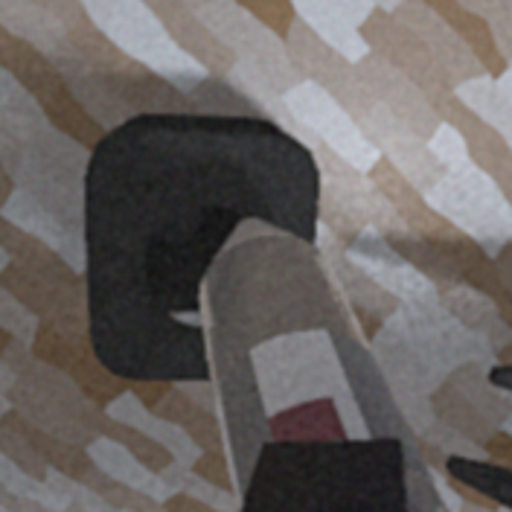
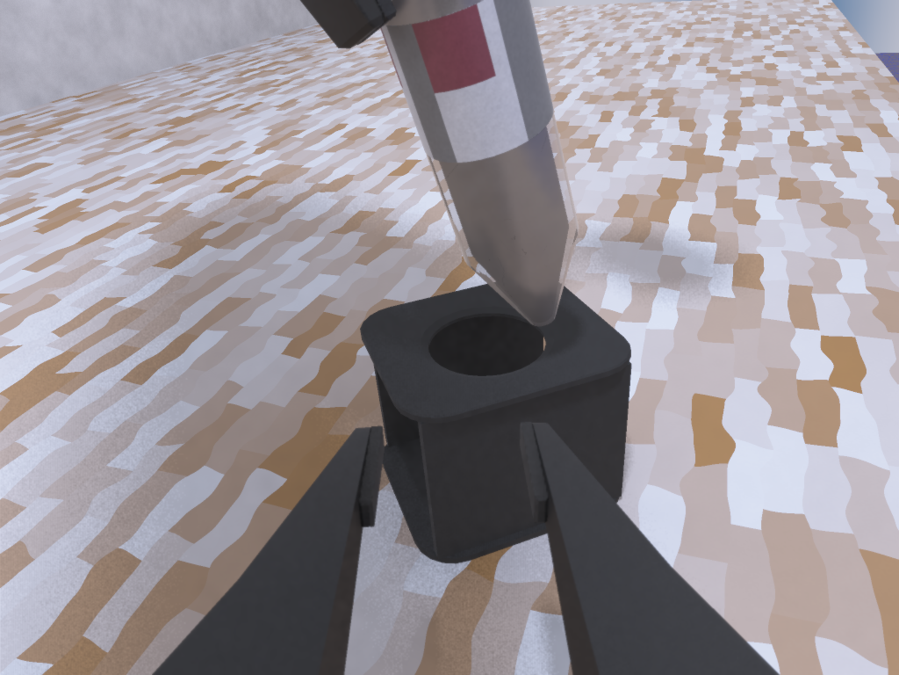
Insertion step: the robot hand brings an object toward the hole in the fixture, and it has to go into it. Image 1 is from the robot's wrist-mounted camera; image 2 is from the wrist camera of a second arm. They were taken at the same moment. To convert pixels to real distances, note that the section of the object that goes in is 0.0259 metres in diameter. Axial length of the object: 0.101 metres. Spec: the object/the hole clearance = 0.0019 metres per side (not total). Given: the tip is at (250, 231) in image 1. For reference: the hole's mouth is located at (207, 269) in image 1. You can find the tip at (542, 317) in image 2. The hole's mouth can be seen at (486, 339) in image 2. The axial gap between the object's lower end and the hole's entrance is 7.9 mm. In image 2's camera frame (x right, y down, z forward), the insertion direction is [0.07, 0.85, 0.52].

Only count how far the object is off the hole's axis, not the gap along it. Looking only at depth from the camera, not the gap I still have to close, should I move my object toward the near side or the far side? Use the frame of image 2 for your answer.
Toward the far side.
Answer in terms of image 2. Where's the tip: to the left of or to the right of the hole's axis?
Right
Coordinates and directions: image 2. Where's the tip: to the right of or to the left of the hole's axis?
Right
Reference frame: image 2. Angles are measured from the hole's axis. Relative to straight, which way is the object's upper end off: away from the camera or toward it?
Its upper end is off toward the camera.
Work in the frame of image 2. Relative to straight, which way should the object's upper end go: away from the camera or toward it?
Its upper end should go away from the camera.
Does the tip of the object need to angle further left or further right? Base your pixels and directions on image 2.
Further left
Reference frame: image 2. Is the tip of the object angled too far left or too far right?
Too far right
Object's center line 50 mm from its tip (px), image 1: (300, 396)
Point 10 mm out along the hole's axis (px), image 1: (209, 284)
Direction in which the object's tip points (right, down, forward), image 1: [-0.35, -0.52, 0.77]
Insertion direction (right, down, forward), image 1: [-0.33, -0.28, 0.90]
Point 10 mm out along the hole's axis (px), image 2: (484, 304)
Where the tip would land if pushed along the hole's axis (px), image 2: (542, 344)
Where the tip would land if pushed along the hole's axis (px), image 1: (247, 222)
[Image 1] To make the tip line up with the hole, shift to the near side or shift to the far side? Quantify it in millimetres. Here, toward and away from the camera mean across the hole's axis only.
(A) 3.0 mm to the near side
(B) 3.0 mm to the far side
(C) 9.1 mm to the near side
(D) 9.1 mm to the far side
D
